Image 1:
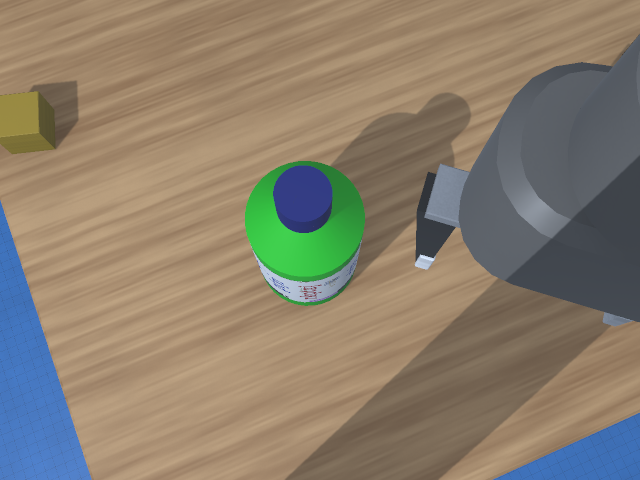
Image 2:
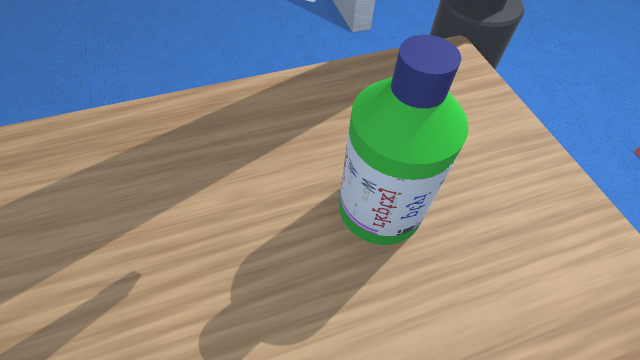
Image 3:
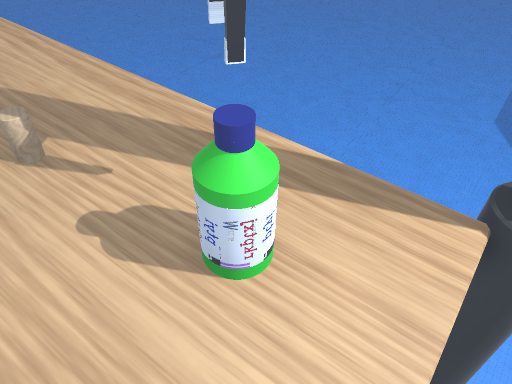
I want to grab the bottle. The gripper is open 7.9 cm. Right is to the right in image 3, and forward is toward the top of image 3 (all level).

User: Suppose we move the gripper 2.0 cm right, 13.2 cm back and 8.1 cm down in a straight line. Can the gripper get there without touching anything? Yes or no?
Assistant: No
